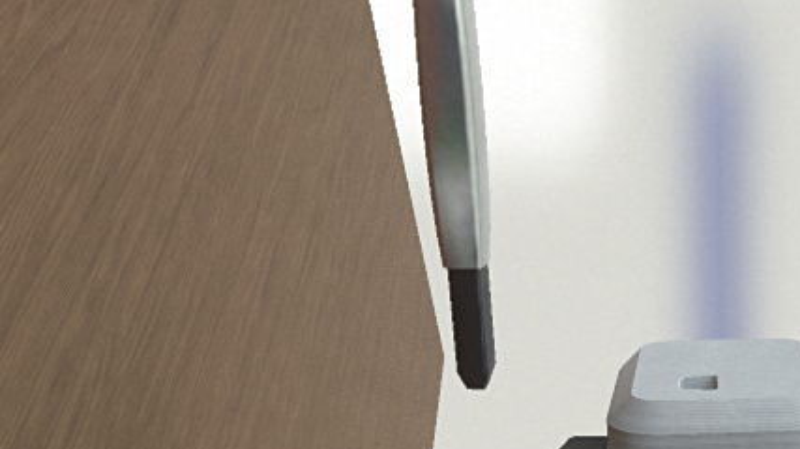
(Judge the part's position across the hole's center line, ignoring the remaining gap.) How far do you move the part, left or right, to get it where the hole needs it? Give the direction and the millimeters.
20.8 mm right
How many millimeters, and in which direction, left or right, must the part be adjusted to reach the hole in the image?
20.8 mm, right
